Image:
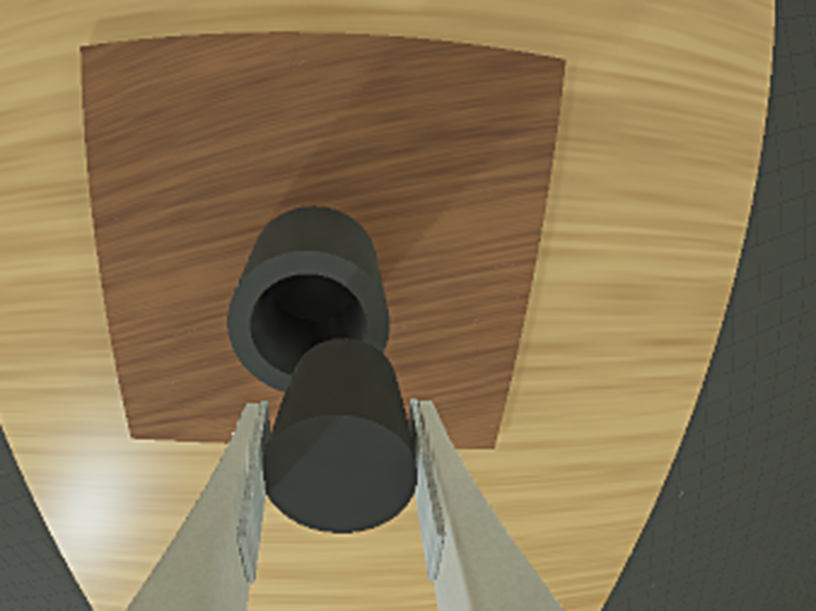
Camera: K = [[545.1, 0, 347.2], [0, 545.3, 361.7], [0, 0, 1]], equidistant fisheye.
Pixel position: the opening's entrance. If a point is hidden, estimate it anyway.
(308, 328)
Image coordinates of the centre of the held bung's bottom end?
(344, 385)
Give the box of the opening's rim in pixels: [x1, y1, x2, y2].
[250, 274, 366, 377]
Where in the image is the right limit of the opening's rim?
(366, 329)
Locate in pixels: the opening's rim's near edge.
(308, 273)
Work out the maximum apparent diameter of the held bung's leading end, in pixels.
104
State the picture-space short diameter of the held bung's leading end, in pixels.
88
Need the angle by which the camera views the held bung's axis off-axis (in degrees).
31
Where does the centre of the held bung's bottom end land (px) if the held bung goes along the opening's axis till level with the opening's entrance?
(344, 363)
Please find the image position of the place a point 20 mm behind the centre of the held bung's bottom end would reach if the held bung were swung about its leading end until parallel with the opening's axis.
(346, 439)
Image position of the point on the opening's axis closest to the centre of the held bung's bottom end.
(306, 348)
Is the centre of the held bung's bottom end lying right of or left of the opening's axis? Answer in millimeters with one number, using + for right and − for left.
9.0
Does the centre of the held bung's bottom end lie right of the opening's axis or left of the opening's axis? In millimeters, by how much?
9.0 mm right
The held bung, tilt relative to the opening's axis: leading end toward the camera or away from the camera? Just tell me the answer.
away
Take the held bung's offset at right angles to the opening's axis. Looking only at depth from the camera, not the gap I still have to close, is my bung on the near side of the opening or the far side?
It's on the far side.
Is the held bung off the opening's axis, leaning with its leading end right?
yes
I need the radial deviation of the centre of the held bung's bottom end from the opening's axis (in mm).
13.2
